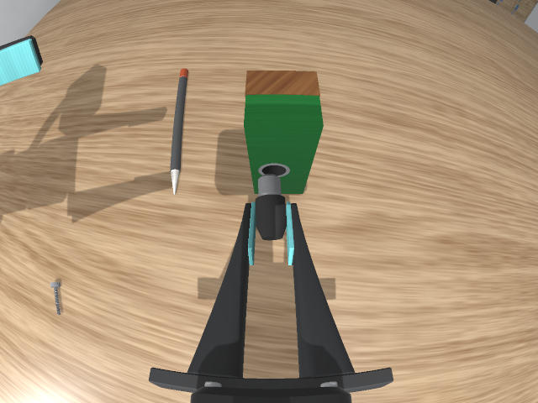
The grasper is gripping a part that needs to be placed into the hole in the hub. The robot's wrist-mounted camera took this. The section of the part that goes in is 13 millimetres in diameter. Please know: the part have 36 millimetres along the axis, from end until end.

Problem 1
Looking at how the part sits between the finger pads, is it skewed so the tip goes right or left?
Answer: left
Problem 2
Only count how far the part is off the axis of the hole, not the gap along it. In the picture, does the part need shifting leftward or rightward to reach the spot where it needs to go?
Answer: It needs shifting rightward.
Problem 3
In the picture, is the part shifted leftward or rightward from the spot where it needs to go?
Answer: It's shifted leftward.
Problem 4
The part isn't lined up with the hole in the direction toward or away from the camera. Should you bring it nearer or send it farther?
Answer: Nearer
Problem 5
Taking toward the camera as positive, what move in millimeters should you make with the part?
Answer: 5.5 mm
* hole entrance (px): [274, 170]
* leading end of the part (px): [269, 176]
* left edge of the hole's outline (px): [262, 170]
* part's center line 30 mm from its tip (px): [271, 227]
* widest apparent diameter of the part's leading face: 15 px
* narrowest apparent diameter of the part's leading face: 6 px
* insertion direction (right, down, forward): [0.00, -0.94, 0.33]
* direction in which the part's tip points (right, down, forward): [-0.05, -0.95, 0.31]
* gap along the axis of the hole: 1.3 mm
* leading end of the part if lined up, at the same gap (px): [274, 172]
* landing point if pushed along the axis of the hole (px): [269, 174]
